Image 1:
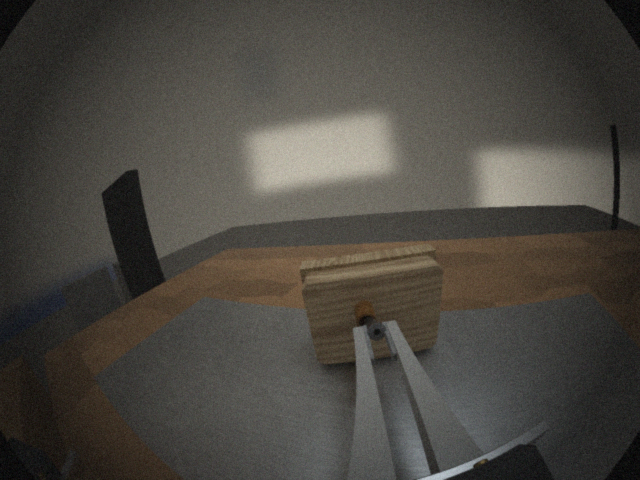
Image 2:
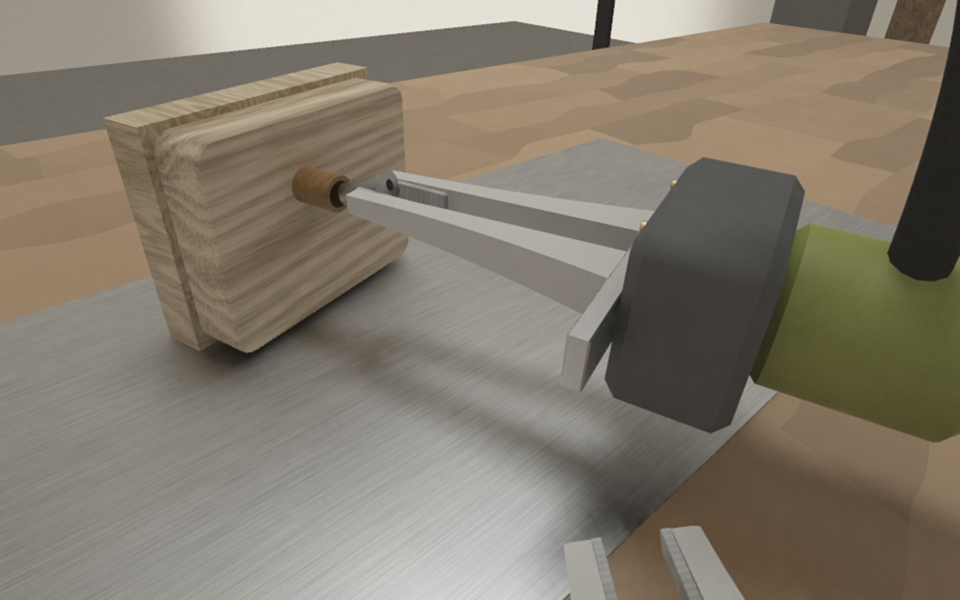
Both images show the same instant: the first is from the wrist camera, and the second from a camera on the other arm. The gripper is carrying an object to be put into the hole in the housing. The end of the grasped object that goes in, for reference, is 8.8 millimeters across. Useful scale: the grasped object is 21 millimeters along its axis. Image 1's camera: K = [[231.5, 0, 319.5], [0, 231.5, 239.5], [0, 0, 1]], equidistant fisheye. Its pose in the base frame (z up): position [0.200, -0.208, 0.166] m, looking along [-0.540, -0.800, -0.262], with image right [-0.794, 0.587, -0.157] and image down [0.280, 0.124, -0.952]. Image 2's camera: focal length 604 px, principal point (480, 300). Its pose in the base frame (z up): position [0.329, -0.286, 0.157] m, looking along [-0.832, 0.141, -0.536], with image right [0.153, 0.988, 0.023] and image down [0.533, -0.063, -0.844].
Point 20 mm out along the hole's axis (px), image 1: (370, 339)
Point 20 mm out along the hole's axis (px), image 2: (380, 205)
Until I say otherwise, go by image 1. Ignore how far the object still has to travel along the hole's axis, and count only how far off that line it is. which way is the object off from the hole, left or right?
right
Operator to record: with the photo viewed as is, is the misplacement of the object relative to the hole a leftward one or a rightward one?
Rightward
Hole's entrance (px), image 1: (366, 321)
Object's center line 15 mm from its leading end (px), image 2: (377, 187)
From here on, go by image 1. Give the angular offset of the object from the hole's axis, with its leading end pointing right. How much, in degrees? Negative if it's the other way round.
-10
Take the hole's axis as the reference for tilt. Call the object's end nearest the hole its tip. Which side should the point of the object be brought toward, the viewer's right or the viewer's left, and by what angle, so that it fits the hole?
The viewer's right, 10°
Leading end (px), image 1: (369, 323)
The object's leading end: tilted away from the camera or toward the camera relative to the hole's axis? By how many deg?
Away, 19 degrees
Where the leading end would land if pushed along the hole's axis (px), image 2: (342, 193)
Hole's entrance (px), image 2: (339, 194)
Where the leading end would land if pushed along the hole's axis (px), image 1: (369, 321)
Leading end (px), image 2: (346, 194)
